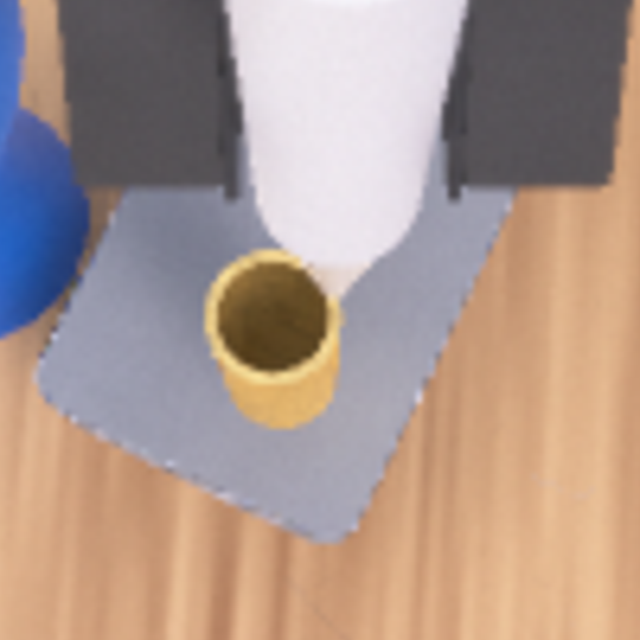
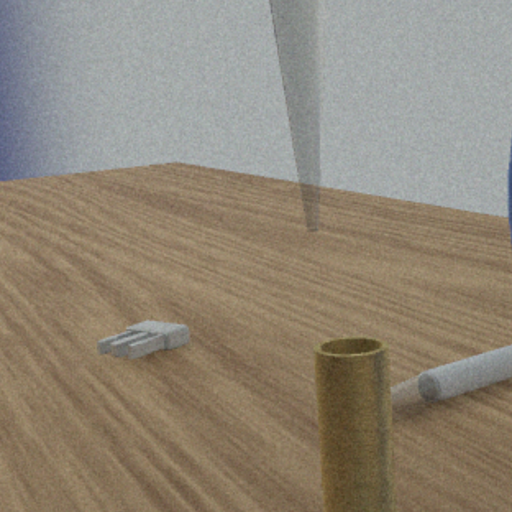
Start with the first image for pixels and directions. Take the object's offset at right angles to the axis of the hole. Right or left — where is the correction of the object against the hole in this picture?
Left

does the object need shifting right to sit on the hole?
no

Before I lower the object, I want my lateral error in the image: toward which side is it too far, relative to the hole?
The right.
